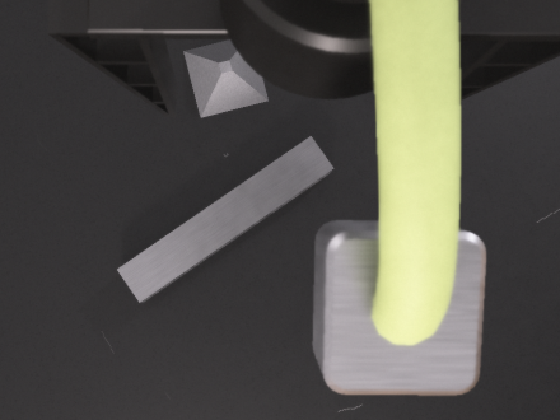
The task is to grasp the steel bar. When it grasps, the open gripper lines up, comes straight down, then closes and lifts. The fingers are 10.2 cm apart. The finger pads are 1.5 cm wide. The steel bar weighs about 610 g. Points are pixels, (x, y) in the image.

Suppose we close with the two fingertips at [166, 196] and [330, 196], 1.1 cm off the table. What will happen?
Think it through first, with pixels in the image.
Way in: clear.
The fingers overlap it by 1.2 cm from their tips.
Width at the pads: 4.6 cm
Once gripped, the pads press on it about 20° from head-on.
Weight: about 610 g
Center of mass: [226, 220], 2.6 cm horizontally from the middle of where it's gripped
That's more twist than the pads can resist.
Answer: It swings in the fingers, since they grip too far from its center of mass.
